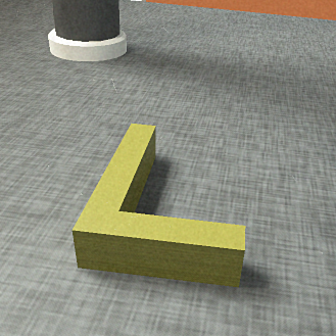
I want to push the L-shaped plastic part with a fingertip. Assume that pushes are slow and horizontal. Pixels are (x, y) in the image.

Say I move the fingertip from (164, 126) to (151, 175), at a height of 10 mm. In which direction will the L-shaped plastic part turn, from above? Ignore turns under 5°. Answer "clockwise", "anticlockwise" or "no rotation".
no rotation
